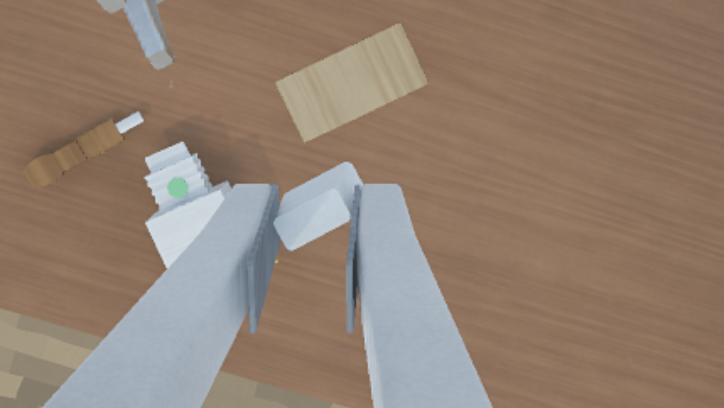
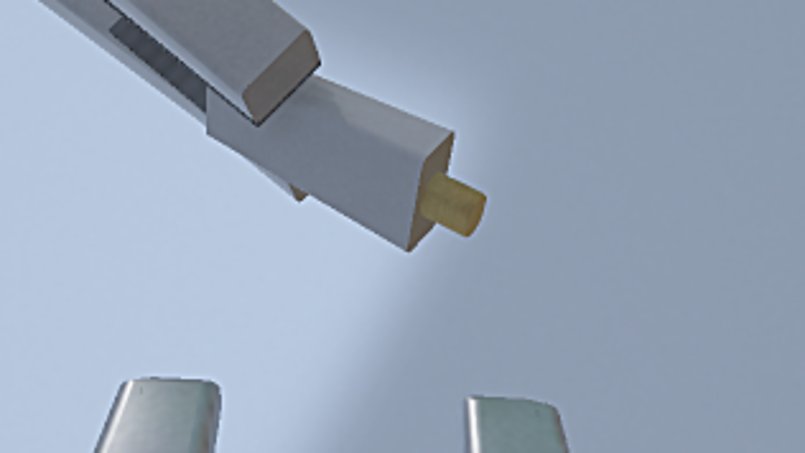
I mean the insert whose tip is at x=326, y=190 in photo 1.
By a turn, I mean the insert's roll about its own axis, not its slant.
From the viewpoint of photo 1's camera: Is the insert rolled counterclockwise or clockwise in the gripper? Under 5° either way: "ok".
counterclockwise

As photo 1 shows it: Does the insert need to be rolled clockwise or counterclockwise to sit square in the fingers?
clockwise

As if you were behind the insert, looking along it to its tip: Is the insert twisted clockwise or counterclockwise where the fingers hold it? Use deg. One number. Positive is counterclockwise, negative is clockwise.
28

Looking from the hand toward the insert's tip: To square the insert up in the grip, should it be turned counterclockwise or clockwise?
clockwise
